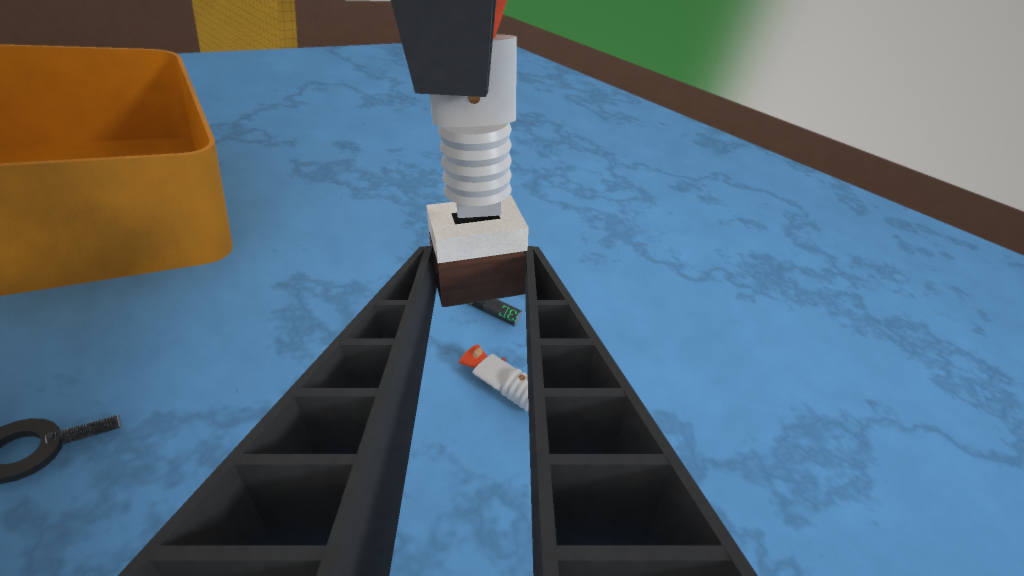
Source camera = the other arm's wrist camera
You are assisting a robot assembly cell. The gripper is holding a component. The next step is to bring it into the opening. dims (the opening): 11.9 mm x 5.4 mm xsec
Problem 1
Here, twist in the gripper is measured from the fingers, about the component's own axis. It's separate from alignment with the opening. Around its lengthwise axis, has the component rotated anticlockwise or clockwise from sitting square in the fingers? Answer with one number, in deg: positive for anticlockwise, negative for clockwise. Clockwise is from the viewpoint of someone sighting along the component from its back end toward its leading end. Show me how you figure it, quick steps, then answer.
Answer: Across its leading end, its midline runs from (458, 214) to (499, 211)
Square in the fingers, that would run from (458, 212) to (499, 213)
So it's rolled about 11° anticlockwise
=> 11
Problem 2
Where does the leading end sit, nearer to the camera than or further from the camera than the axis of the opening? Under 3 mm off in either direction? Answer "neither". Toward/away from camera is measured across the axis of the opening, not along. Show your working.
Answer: Leading end at (478, 212), opening at (475, 215)
Gap along the axis ≈ 6.8 mm
Pushed straight in, it lands at (479, 236)
Its miss has a component of 20.2 px nearer to the camera
Scale that way ≈ 2.09 px/mm
Offset = 20.2 / 2.09 = 9.7 mm
=> Nearer
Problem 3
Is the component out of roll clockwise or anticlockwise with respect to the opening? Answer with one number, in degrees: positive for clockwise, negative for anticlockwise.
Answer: 8
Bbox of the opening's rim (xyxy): [452, 208, 500, 224]
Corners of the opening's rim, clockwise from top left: (452, 213), (495, 208), (500, 218), (455, 224)
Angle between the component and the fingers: 2°
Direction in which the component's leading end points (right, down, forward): [0.00, 0.78, 0.63]
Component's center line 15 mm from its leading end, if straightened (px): (477, 155)
